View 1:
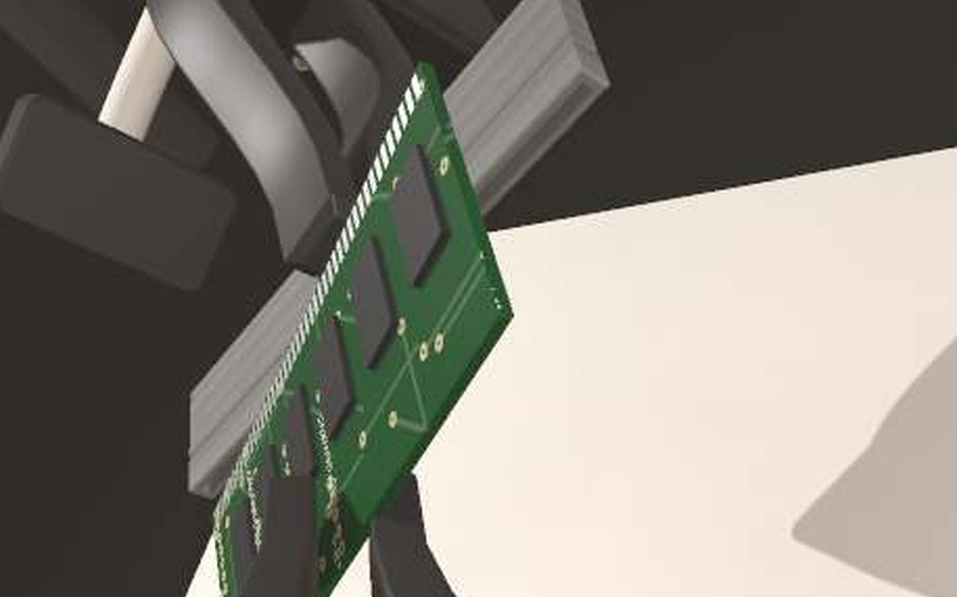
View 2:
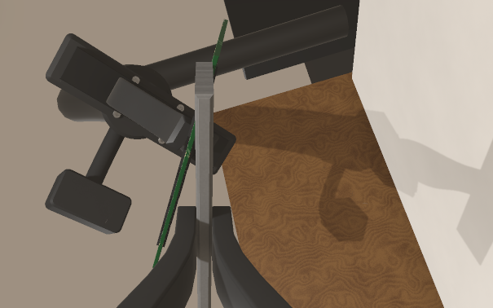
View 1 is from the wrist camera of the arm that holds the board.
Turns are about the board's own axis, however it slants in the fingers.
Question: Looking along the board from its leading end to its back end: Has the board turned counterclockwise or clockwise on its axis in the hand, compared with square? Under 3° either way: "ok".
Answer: counterclockwise

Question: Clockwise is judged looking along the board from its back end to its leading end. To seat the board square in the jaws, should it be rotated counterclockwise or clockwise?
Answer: counterclockwise

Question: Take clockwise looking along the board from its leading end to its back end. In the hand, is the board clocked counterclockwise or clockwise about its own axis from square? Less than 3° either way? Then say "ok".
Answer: counterclockwise

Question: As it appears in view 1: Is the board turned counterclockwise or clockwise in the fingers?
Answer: clockwise
